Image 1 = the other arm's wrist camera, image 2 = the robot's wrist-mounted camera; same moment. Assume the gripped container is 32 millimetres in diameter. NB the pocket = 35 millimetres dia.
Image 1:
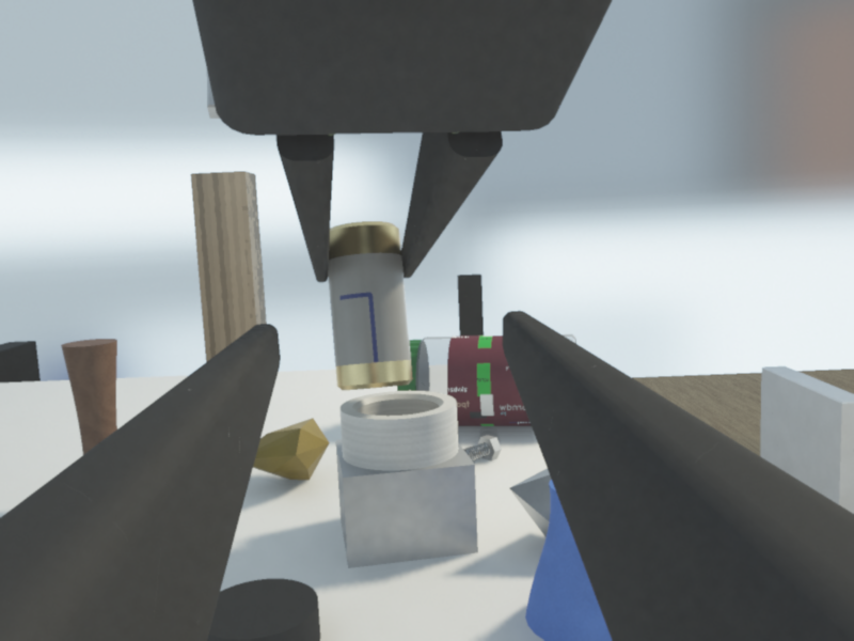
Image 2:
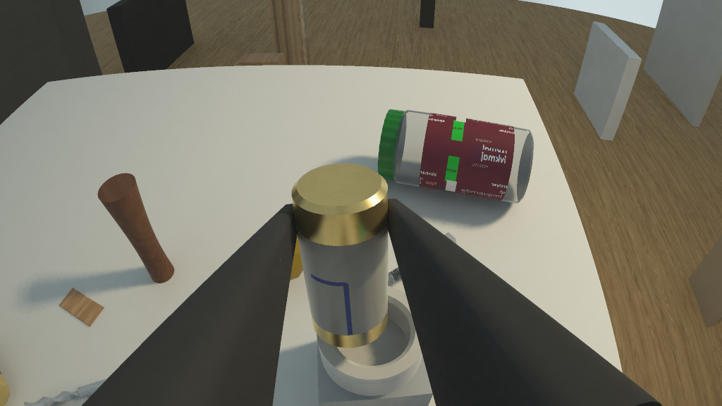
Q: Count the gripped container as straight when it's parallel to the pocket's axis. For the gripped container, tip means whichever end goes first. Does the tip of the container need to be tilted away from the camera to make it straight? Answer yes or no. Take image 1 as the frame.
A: yes

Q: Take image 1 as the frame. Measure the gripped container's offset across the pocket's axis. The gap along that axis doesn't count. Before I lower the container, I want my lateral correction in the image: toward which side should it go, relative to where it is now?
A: The right.

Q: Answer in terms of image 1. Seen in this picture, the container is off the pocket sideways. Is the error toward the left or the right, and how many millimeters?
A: Toward the left, 9.4 mm

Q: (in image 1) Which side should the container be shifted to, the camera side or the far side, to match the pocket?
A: The far side, 1.1 mm.

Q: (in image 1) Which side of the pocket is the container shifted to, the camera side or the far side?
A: The camera side, 1.1 mm.

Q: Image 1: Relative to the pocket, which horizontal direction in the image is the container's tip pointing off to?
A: Right

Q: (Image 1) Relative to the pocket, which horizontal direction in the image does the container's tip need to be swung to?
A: Left
